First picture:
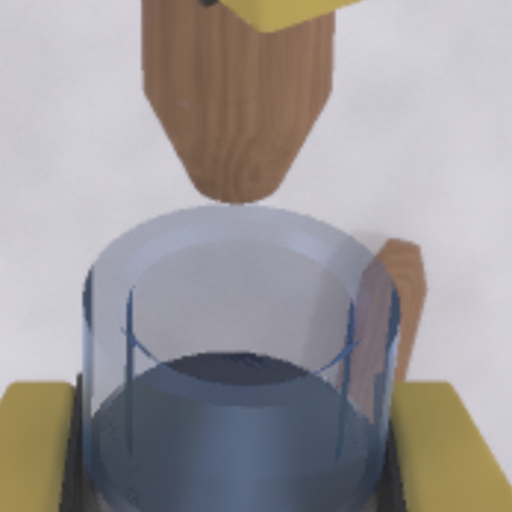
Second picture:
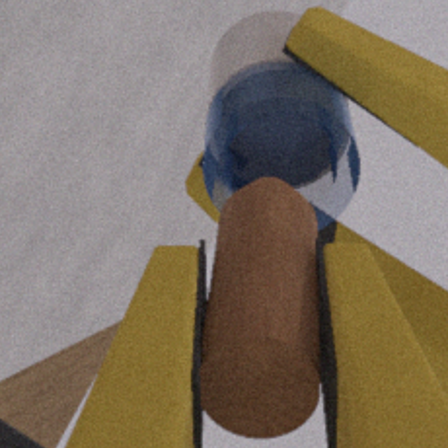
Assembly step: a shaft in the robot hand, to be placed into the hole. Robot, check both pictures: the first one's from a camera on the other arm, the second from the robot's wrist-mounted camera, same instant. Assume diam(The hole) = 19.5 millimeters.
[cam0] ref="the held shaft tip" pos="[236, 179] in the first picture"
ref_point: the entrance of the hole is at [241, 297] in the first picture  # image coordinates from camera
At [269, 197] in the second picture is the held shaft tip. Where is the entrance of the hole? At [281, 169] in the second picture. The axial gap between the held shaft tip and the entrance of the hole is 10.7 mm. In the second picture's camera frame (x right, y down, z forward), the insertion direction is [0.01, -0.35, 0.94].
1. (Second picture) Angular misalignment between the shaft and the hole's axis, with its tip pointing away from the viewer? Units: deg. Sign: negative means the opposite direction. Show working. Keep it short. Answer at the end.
If it were straight, the shaft would be seen about 28° from end-on
It's seen about 29° from end-on
Its back end leans 29 - 28 = 1° away from the viewer, so its tip points toward the viewer
So: -1
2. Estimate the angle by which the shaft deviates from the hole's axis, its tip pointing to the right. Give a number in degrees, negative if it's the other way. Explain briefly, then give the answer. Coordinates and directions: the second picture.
Tip at [269, 197]
30 mm back along its center line: [263, 302]
If it were straight, that would be at [274, 301]
The difference has a component of 11.1 px to the left
At about 7.28 px/mm, that's 11.1 / 7.28 = 1.5 mm
Its back end leans asin(1.5 / 30) = 3° that way, so its tip points to the right
So: 3
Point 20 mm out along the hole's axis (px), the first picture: [253, 98]
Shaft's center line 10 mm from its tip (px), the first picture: [237, 73]
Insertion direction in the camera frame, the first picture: [-0.04, 0.87, 0.50]
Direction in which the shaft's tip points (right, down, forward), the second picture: [0.06, -0.36, 0.93]
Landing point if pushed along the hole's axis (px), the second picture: [268, 167]
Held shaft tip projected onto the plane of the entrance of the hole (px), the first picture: [231, 281]
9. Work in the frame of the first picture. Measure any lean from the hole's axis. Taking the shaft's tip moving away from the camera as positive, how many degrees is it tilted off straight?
-2°
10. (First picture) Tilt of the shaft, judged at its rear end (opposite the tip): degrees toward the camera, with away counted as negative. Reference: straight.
-2°
